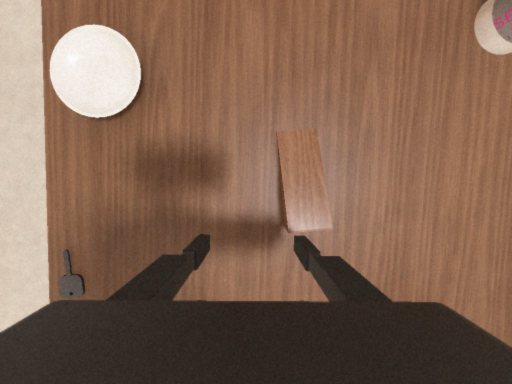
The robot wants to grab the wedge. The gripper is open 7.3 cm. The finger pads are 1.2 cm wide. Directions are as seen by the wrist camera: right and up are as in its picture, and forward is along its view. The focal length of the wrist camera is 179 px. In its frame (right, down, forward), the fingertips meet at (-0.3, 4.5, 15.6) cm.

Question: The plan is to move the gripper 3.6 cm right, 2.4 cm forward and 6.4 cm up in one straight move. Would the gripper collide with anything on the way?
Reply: No

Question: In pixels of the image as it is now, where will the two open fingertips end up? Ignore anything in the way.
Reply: (252, 172) and (324, 173)

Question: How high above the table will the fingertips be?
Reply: 2.5 cm

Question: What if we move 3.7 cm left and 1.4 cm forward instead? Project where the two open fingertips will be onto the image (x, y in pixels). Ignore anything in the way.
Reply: (175, 238) and (252, 239)

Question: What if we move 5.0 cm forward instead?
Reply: (221, 230) and (284, 230)
